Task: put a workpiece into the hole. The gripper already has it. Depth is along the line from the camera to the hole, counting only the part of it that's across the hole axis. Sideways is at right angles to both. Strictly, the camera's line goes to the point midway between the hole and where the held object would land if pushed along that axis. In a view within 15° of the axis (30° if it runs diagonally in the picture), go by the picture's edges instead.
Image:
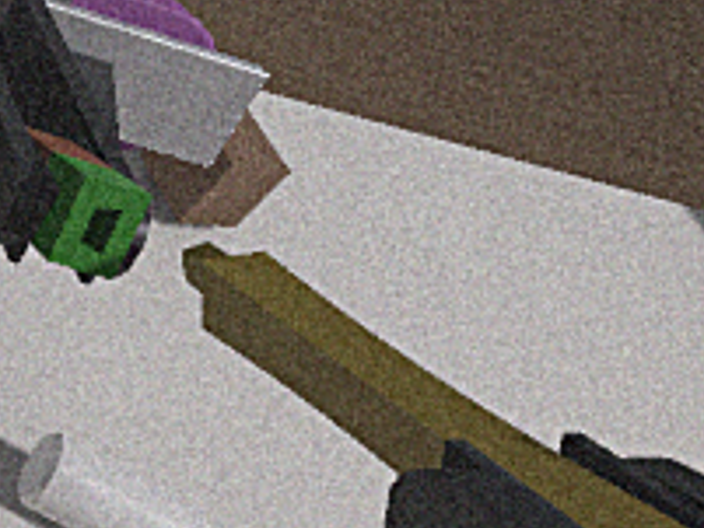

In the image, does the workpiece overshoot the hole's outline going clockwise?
No.
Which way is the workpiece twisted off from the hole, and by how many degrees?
Counterclockwise, 27.1°
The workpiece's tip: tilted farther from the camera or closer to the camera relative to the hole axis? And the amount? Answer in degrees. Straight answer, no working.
Closer, 0.3°
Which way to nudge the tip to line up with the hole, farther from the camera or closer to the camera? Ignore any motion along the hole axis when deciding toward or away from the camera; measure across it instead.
Closer
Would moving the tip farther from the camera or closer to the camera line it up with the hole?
Closer
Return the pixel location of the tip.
(186, 256)
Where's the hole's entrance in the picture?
(100, 228)
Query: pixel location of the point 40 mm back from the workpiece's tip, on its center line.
(392, 407)
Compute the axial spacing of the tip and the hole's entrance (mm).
2.4 mm
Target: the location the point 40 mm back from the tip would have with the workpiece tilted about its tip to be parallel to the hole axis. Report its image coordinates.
(390, 406)
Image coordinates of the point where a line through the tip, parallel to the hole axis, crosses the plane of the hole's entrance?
(178, 249)
